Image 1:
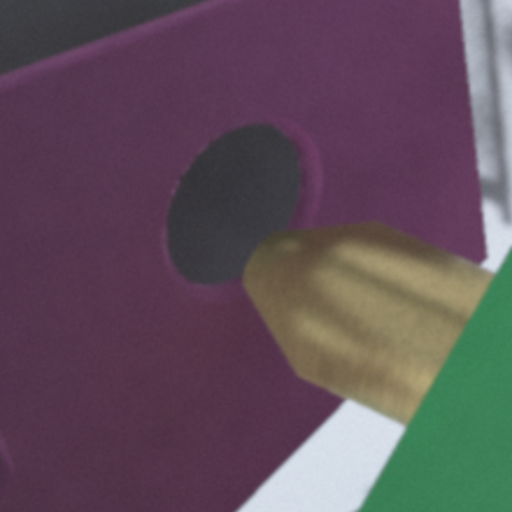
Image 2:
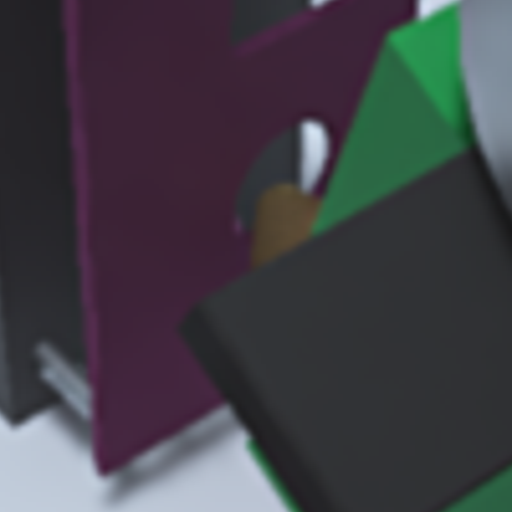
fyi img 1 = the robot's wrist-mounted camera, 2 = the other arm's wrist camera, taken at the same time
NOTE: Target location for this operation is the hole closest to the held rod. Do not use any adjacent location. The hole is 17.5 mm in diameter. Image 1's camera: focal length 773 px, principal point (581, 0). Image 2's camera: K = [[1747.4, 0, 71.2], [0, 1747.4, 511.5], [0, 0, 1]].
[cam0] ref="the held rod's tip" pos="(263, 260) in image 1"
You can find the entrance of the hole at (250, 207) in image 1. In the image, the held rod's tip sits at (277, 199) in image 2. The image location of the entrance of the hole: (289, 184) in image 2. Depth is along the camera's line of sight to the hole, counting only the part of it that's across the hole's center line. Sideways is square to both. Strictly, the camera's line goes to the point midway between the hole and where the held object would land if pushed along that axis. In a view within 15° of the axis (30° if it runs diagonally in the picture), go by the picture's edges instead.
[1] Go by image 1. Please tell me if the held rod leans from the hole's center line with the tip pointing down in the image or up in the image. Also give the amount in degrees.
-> 3° up
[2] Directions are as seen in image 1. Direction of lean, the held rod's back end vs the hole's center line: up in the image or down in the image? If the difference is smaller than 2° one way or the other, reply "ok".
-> down
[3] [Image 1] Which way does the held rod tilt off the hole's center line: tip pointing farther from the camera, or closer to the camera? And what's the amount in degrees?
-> 20° closer
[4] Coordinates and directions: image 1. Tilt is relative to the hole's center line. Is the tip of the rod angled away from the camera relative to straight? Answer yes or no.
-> no
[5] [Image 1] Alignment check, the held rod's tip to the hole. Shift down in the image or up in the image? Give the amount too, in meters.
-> 0.004 m up
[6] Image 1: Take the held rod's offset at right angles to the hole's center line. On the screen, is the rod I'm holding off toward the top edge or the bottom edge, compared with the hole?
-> bottom
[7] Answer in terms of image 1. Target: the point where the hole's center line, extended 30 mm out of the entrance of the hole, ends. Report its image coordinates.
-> (479, 291)
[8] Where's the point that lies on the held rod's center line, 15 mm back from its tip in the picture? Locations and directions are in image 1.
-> (389, 317)
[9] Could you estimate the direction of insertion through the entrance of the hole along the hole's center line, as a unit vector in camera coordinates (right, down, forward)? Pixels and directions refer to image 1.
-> [-0.87, -0.12, 0.47]
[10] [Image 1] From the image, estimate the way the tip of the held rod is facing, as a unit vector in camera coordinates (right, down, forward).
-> [-0.93, -0.33, 0.19]
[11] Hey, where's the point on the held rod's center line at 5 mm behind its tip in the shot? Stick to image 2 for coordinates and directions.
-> (291, 226)
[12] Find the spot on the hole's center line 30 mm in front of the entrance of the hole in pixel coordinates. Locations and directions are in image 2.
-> (440, 301)
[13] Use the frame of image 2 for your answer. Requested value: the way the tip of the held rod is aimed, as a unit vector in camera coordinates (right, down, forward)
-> [-0.33, -0.83, 0.45]
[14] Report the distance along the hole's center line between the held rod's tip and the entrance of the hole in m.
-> 0.003 m
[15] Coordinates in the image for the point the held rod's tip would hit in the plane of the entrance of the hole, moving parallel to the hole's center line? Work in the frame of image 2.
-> (264, 188)
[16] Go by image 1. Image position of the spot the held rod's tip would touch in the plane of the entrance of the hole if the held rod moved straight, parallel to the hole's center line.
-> (245, 252)
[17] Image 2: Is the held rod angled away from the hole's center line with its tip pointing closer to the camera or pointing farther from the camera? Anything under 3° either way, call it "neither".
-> neither
